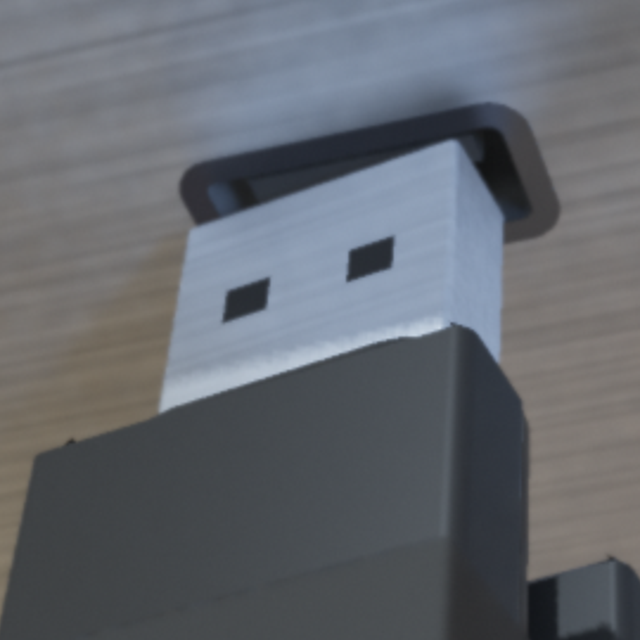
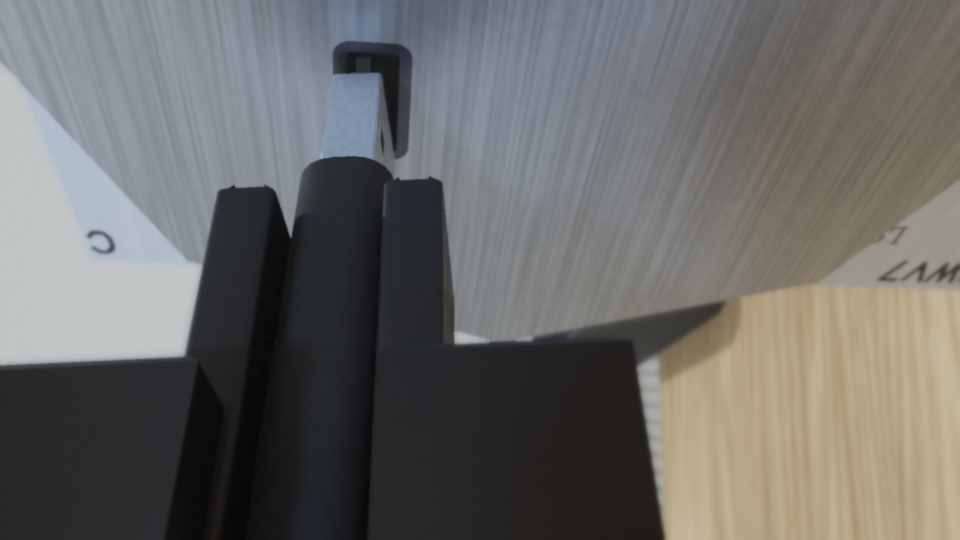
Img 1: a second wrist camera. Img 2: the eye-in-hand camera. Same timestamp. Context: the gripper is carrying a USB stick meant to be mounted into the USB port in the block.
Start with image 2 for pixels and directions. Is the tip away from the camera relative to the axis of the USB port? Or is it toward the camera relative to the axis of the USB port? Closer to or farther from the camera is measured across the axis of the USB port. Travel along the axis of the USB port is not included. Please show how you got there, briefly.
Image 2: tip at [365, 121], USB port at [372, 104]
Image 1: tip at [346, 221], USB port at [371, 200]
Let g be the gap along the axis, d the offset away from image 2's camera, and s the offset to the right in image 2
s ≈ -0.5 mm
In image 2 it looks 1.7 mm out along the axis: 0.67 g + 0.74 d = 1.7
In image 1 it looks -0.9 mm across the axis (right is positive): -0.93 d + 0.37 s = -0.9
Solving: g = 1.7 mm, d = 0.8 mm
Final answer: Away

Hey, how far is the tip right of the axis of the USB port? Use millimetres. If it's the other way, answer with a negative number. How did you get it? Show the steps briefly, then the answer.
Tip at [365, 121], USB port at [372, 104]
Gap along the axis ≈ 1.7 mm
Pushed straight in, it lands at [366, 109]
Its miss has a component of 5.7 px left
Scale that way ≈ 10.39 px/mm
Offset = 5.7 / 10.39 = 0.5 mm
Final answer: -0.5

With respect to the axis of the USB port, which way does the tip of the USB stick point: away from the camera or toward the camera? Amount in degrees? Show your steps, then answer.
Tip at [365, 121]
30 mm back along its center line: [338, 392]
If it were straight, that would be at [347, 396]
The difference has a component of 3.4 px toward the camera
At about 6.56 px/mm, that's 3.4 / 6.56 = 0.5 mm
Its tail end leans asin(0.5 / 30) = 1° that way, so its tip points away from the camera
Final answer: Away, 1 degree

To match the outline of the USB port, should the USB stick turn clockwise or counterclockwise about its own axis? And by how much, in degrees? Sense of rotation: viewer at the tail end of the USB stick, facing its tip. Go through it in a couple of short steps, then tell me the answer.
Across its tip, its midline runs from [342, 122] to [388, 120]
Matched to the USB port, that would run from [342, 120] to [389, 123]
So it's rolled about 8° counterclockwise
Final answer: Clockwise, 8 degrees

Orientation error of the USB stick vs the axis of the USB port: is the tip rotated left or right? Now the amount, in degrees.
Right, 1 degree

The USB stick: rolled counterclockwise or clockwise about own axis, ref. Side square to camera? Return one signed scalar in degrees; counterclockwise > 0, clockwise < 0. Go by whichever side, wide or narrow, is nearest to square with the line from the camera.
12

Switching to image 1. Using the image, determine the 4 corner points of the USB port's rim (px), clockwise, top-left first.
[203, 184], [499, 123], [536, 215], [252, 272]

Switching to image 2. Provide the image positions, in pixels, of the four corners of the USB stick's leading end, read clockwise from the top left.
[332, 72], [381, 70], [395, 165], [351, 166]

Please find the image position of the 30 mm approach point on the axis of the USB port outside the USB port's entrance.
[355, 372]

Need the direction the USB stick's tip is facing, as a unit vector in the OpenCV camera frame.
[-0.01, -0.78, 0.62]

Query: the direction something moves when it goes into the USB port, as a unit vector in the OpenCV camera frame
[-0.03, -0.79, 0.61]

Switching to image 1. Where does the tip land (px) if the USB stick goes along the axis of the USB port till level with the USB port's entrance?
[349, 193]
